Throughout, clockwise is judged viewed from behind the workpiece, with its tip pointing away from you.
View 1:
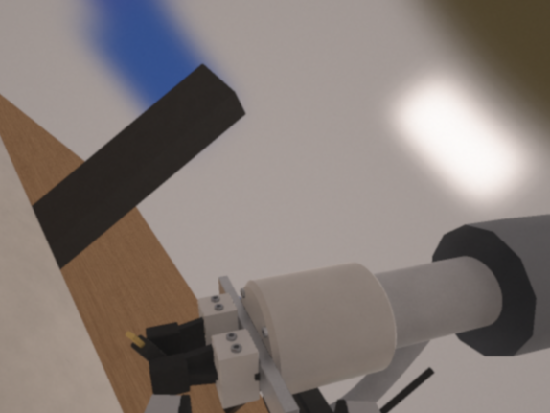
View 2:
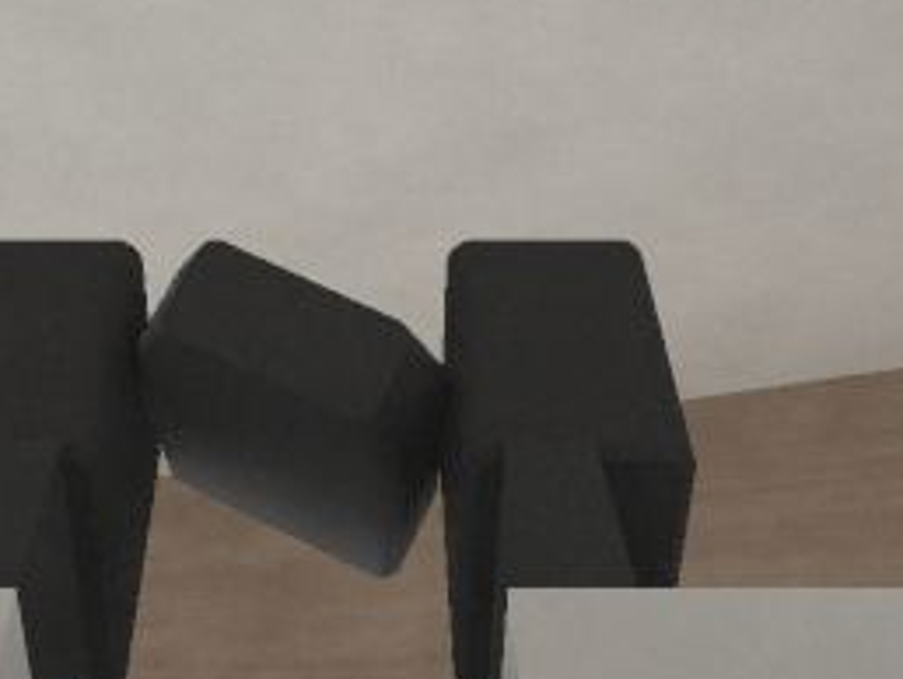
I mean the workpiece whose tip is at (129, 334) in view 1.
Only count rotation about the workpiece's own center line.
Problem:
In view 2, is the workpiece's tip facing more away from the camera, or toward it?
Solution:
away

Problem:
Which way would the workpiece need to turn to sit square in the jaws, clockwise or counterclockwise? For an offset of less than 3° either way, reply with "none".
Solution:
counterclockwise
